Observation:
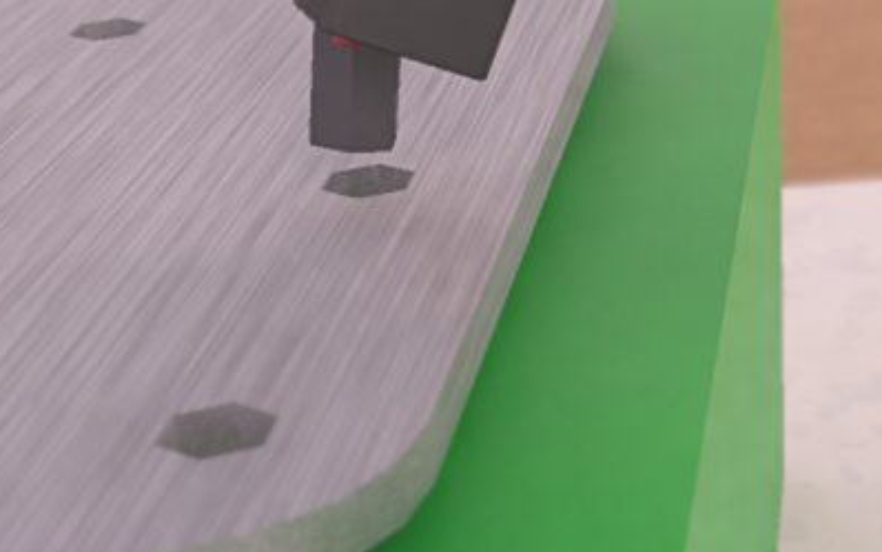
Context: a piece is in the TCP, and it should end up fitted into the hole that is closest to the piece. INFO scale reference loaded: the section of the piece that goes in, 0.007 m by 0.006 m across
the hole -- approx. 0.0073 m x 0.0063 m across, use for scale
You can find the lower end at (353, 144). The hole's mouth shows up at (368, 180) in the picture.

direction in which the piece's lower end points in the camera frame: [-0.08, 0.94, 0.33]
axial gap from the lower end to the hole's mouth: 3.5 mm
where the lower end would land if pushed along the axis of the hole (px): (358, 189)

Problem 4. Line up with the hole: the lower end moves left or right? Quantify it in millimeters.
right, 0.8 mm

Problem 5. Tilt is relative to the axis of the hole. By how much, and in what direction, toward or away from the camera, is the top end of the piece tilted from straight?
8° away from the camera

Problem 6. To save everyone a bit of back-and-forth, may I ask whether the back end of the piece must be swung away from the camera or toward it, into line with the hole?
Toward

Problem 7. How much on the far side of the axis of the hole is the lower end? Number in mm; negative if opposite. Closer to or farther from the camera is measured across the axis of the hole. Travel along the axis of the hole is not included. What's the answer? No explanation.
-1.6

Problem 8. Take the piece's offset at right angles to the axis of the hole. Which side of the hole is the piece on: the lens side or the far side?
the lens side

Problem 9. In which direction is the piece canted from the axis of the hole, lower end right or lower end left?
left

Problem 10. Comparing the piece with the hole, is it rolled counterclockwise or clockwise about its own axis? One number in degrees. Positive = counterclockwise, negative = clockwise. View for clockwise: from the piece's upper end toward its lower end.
8

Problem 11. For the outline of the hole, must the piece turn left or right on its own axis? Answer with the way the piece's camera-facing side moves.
left
